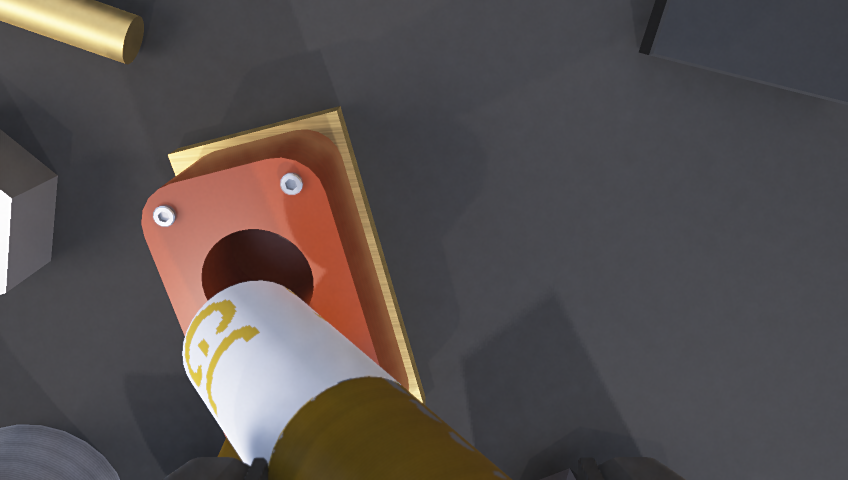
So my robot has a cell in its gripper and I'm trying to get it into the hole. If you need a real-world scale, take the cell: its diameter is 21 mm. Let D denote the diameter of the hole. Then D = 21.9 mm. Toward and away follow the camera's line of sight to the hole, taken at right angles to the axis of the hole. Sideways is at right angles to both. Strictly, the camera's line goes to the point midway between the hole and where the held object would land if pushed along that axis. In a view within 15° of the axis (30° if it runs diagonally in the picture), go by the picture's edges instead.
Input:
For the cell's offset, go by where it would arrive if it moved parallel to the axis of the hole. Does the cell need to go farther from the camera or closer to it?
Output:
Farther from the camera, by 2.5 mm.

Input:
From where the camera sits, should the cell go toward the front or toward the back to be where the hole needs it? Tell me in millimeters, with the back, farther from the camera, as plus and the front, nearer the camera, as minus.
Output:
+2.5 mm

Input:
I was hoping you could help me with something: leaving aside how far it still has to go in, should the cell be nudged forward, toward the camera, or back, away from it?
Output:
back

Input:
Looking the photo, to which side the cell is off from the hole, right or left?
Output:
Right

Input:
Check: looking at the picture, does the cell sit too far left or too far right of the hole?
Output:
Too far right

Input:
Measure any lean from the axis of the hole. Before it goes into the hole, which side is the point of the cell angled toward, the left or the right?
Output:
It's angled toward the left.

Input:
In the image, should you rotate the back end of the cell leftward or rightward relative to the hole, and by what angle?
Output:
Leftward, 29°
